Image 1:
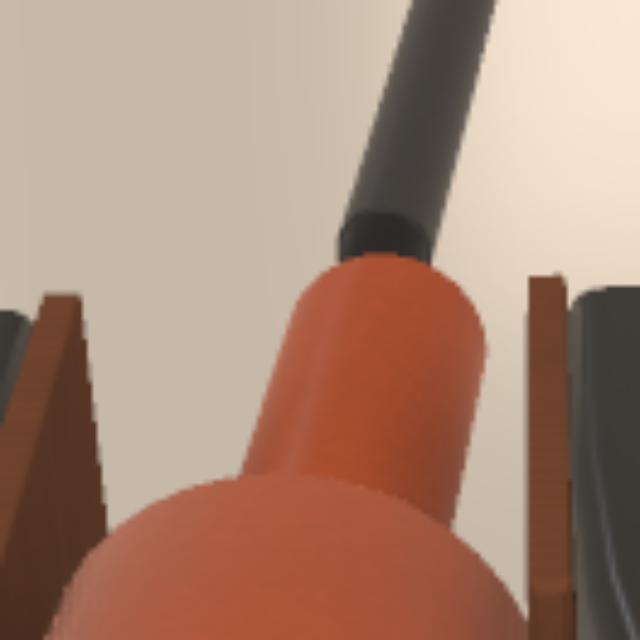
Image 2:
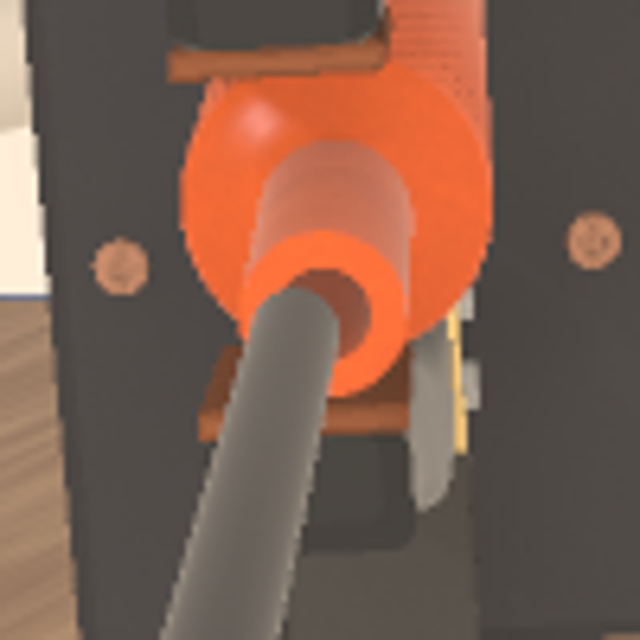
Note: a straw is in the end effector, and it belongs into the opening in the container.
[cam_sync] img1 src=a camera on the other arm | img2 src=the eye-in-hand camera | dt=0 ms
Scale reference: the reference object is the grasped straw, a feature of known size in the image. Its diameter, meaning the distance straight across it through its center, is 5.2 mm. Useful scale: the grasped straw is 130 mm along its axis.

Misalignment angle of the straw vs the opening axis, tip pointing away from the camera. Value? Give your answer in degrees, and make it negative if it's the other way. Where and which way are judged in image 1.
1
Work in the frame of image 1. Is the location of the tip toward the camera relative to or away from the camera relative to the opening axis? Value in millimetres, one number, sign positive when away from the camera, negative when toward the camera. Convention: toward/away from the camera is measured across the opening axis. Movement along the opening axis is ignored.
-0.9
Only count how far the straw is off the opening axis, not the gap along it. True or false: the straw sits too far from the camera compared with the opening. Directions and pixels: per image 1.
False
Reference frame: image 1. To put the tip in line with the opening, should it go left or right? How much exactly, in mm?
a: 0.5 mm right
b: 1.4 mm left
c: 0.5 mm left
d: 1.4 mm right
d
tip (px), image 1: (384, 251)
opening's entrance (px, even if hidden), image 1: (387, 346)
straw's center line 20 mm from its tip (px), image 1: (424, 107)
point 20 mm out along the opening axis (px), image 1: (426, 195)
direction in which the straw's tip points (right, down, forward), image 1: [-0.03, 0.49, -0.87]
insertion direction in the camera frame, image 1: [-0.03, 0.47, -0.88]
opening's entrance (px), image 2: (323, 315)
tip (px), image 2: (295, 332)
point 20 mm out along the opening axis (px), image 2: (314, 392)
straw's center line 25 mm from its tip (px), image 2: (269, 439)
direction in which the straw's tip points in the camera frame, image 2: [-0.02, -0.36, 0.93]
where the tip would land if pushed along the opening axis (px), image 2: (300, 299)
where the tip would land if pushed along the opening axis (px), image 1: (364, 322)
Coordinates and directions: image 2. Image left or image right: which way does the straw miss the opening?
Image left
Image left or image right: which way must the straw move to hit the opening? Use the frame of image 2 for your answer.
Image right
